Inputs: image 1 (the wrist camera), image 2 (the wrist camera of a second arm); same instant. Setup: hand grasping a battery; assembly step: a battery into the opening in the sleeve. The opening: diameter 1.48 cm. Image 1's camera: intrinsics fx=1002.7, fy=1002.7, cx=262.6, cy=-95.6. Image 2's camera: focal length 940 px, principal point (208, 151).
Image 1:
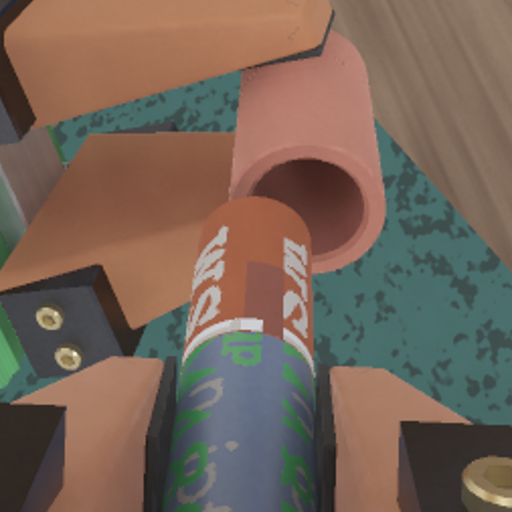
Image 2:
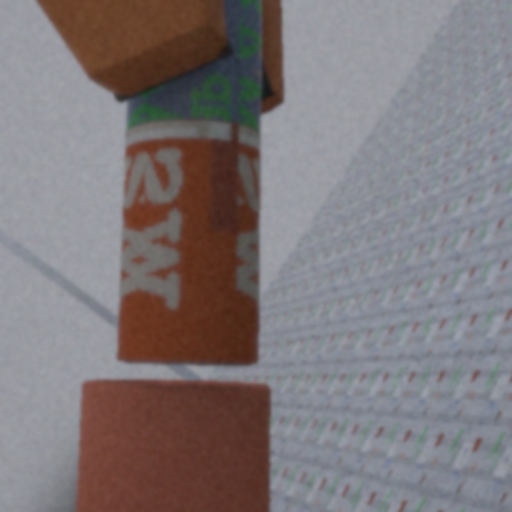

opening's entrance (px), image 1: (306, 211)
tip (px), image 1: (255, 242)
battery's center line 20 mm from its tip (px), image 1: (248, 359)
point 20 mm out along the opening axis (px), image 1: (309, 322)
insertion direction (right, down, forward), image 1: [0.03, -0.32, 0.95]
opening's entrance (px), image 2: (176, 382)
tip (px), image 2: (187, 364)
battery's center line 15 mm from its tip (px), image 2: (191, 216)
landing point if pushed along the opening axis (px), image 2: (187, 384)
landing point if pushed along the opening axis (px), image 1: (255, 232)
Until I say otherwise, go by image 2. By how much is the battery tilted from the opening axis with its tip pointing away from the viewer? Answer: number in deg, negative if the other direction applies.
0
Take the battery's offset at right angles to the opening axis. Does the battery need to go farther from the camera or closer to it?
Farther from the camera, by 7.4 mm.
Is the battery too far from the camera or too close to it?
Too close to the camera, by 7.4 mm.
